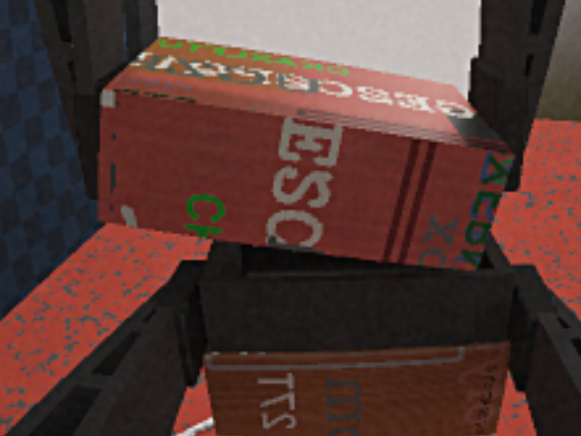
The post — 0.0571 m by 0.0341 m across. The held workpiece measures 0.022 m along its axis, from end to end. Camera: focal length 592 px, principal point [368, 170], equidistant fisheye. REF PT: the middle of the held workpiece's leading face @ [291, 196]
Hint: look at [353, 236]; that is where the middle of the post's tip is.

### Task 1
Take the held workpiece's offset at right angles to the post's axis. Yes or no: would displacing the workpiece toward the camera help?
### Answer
No

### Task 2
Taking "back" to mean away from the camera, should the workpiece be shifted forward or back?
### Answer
back

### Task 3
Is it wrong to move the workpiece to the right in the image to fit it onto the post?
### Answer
No

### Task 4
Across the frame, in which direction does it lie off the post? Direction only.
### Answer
left

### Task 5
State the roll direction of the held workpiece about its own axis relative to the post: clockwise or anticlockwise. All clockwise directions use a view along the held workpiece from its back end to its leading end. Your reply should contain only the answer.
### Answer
anticlockwise

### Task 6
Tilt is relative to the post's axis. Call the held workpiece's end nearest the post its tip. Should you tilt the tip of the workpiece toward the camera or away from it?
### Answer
toward

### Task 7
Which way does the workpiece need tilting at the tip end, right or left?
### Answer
Right

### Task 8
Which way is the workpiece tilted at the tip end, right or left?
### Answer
Left
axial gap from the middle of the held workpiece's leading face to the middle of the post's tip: 10.9 mm
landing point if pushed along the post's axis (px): [293, 247]
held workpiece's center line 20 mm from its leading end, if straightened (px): [288, 91]
